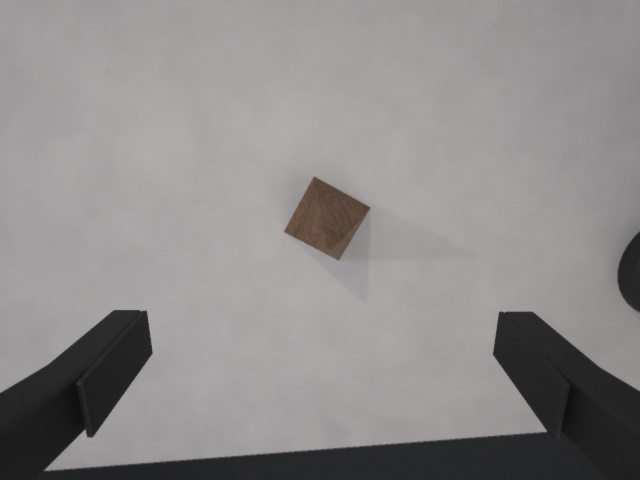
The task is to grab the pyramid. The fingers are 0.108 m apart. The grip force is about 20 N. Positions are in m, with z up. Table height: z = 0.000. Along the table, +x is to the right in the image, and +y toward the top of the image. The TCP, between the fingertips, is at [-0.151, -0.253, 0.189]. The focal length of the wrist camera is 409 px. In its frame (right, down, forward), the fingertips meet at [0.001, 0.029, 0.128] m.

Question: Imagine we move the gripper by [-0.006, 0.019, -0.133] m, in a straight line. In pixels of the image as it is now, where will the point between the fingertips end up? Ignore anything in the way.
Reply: [312, 193]

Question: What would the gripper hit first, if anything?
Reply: Nothing

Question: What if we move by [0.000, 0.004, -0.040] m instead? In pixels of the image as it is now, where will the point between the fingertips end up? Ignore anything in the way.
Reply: [322, 273]

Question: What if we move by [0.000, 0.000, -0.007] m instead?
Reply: [322, 322]
